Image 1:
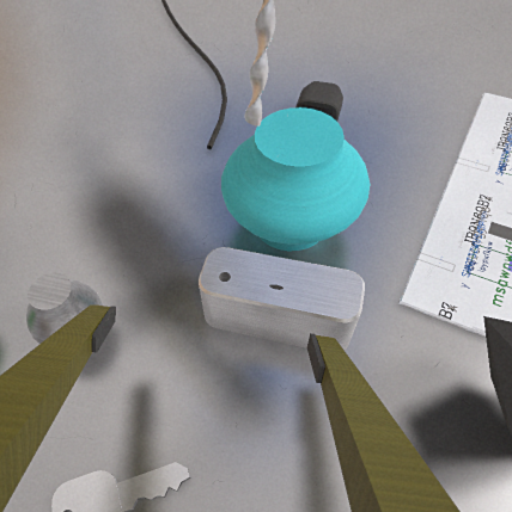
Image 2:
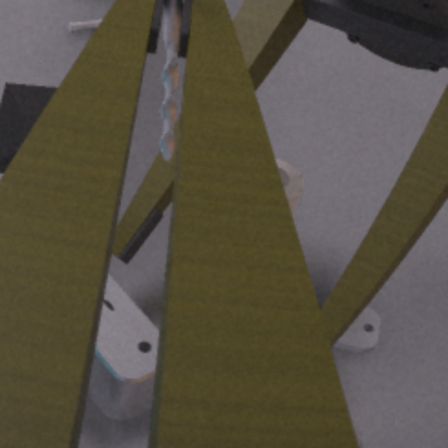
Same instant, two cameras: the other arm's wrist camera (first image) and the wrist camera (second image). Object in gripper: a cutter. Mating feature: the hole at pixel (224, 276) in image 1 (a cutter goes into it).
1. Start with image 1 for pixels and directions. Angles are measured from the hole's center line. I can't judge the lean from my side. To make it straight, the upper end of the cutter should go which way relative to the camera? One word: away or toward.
toward

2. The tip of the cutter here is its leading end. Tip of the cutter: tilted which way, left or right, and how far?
7° to the left

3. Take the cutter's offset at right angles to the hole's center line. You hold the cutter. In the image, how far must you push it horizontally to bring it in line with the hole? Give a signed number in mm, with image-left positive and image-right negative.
+9.3 mm

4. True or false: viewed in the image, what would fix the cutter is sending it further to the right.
False

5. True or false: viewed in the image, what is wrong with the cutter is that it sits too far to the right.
True

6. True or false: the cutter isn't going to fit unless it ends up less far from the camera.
False
